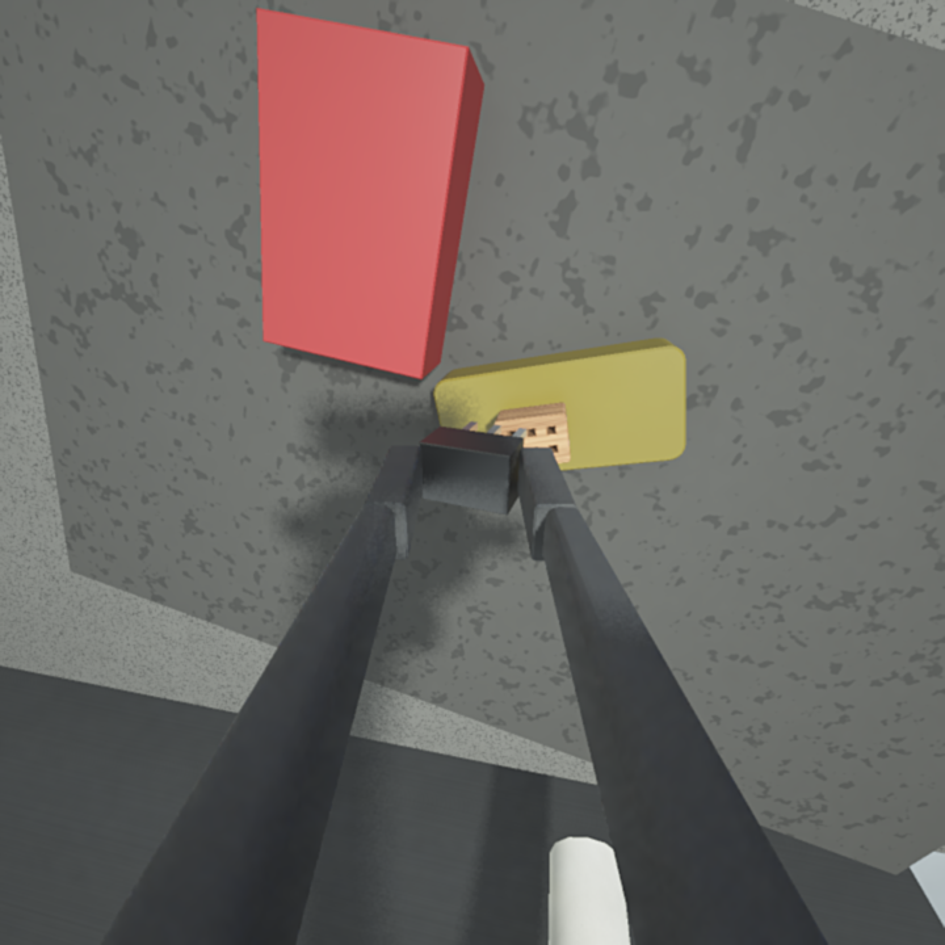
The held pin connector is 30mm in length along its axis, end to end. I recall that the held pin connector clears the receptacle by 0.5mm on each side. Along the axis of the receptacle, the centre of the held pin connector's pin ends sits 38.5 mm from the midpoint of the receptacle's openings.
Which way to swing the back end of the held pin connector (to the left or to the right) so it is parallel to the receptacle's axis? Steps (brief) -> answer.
Leading end at (497, 440)
20 mm back along its center line: (475, 464)
If it were straight, that would be at (488, 465)
The difference has a component of 13.0 px to the left
At about 3.56 px/mm, that's 13.0 / 3.56 = 3.7 mm
Its back end leans asin(3.7 / 20) = 11° that way, so its leading end points to the right
Final answer: Right
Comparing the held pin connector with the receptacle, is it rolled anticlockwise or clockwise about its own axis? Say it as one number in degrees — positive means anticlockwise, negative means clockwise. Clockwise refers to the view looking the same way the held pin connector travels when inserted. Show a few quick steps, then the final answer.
Across its leading end, its midline runs from (470, 436) to (525, 444)
Matched to the receptacle, that would run from (471, 441) to (525, 439)
So it's rolled about 11° clockwise
Final answer: -11
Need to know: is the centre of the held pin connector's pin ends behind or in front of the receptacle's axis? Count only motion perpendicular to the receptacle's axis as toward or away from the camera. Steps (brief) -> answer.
Leading end at (497, 440), receptacle at (532, 442)
Gap along the axis ≈ 38.5 mm
Pushed straight in, it lands at (509, 405)
Its miss has a component of 30.8 px toward the viewer
Scale that way ≈ 2.38 px/mm
Offset = 30.8 / 2.38 = 12.9 mm
Final answer: In front
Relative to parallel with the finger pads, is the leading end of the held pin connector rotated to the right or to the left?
Right
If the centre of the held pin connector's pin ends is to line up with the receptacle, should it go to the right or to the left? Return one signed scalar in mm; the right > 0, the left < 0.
12.2
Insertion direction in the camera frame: [0.17, -0.42, 0.89]
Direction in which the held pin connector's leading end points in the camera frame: [0.35, -0.40, 0.84]
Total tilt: 11°
